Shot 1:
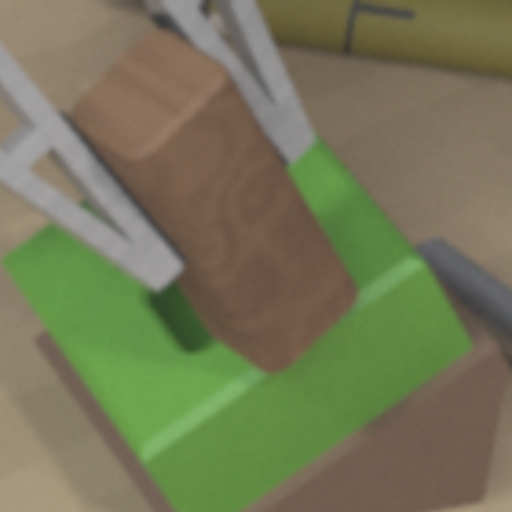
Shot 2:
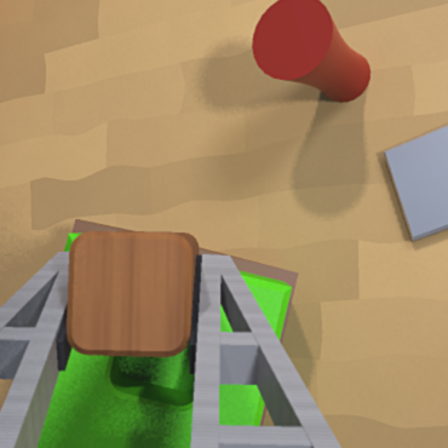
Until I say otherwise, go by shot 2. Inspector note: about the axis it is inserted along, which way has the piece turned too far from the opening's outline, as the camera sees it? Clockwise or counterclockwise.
counterclockwise
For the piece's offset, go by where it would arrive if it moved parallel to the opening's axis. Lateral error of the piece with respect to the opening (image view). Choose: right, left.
Left
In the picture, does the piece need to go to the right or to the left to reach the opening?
It needs to go to the right.
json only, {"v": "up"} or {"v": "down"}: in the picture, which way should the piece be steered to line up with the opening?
{"v": "down"}
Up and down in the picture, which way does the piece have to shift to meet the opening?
Down
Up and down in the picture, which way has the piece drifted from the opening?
Up
